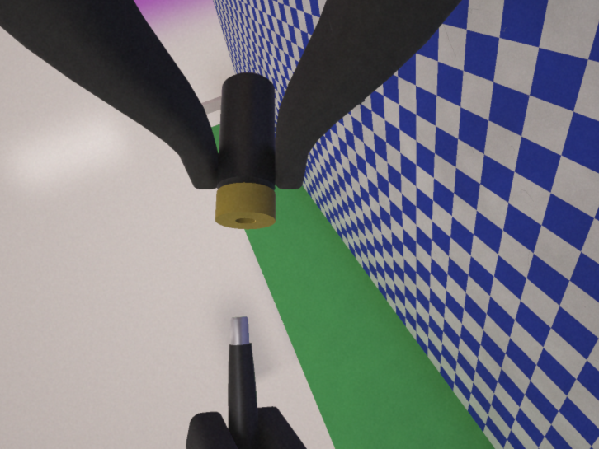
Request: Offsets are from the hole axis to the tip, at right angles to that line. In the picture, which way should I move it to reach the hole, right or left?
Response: right
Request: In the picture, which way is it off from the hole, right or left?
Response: left
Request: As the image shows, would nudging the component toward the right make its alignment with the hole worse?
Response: No
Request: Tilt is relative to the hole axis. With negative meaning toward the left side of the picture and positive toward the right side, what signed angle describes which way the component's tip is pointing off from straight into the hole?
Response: -3.9°
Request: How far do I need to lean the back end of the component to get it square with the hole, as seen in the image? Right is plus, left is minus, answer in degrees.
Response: -3.9°
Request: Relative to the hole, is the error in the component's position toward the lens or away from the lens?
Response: Away from the lens
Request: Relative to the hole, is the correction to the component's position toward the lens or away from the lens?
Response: Toward the lens
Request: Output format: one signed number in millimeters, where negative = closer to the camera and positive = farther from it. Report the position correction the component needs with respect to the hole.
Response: -4
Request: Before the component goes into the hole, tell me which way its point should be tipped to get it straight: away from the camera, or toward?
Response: Away
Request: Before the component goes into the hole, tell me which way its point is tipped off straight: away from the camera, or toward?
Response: Toward
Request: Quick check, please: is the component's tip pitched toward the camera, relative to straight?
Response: Yes
